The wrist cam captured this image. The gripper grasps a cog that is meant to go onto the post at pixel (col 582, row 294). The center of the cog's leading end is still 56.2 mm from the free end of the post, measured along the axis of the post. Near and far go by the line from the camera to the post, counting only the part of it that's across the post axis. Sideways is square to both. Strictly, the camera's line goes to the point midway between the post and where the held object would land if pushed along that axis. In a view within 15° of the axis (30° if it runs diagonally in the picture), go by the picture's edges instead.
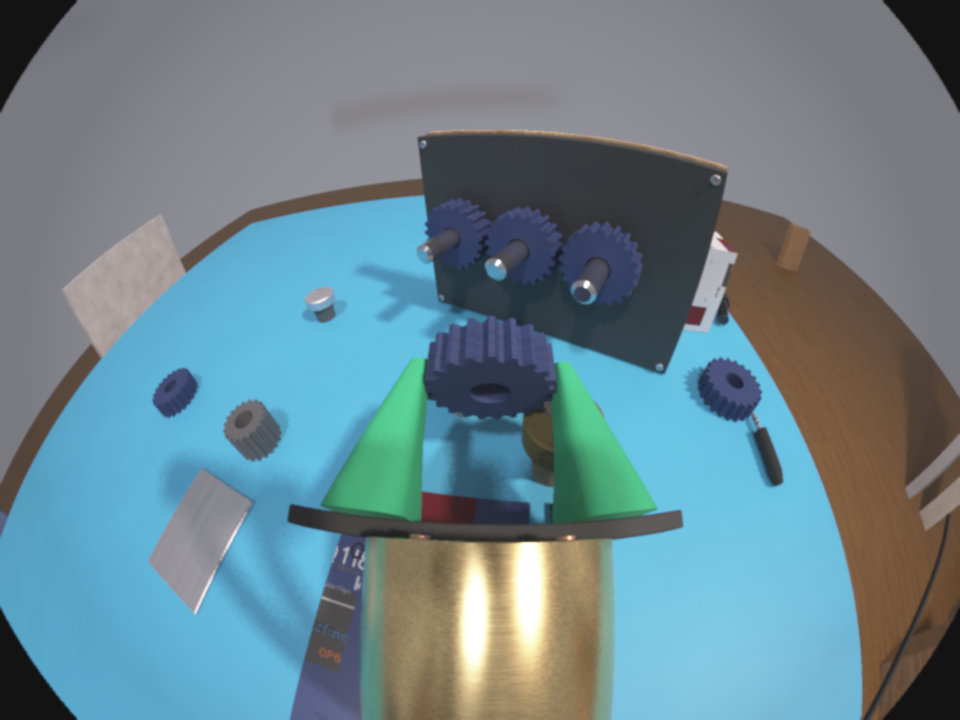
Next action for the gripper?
Tilt the cog's tail end 32° left, pivoting on its leading end. Shift the cog 14.8 mm right and 7.4 mm to the near side. Then push it straight on.
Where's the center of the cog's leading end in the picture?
[490, 356]
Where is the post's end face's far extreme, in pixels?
[577, 300]
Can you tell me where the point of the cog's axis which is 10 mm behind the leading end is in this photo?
[490, 381]
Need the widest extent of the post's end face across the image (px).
18 px
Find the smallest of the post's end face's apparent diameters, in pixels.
15 px
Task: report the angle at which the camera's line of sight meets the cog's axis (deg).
56°
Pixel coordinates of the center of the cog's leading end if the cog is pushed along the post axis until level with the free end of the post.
[549, 286]
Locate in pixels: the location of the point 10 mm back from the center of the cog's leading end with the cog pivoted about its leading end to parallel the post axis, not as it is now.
[475, 374]
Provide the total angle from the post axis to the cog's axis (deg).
32°
